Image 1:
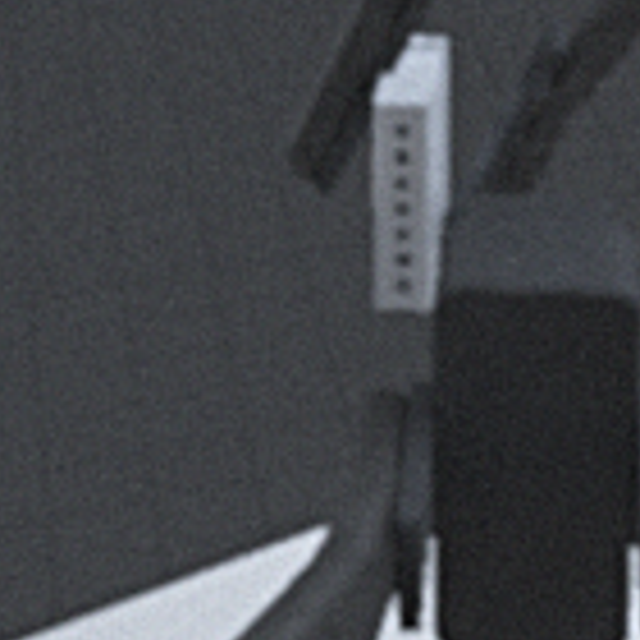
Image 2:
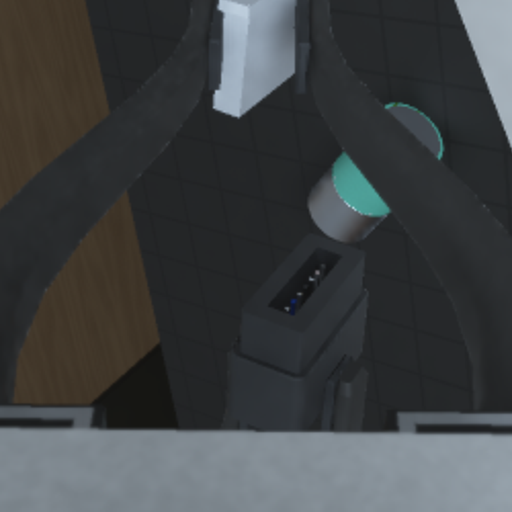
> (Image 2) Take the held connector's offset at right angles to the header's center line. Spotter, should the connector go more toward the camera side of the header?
Yes

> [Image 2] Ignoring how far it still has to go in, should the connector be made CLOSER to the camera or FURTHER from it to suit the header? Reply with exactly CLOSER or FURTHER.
CLOSER

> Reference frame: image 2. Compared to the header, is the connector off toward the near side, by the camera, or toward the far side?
Toward the far side, 6 mm.

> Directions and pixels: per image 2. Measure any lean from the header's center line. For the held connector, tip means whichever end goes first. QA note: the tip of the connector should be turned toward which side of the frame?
Right

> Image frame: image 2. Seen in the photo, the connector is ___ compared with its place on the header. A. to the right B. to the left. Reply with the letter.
B

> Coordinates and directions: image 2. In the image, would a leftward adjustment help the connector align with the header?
No

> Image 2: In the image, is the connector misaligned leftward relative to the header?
Yes

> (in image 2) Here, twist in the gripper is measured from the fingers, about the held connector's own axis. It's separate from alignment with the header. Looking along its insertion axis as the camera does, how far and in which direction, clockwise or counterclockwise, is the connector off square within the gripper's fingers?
It's 27° clockwise off square in the fingers.
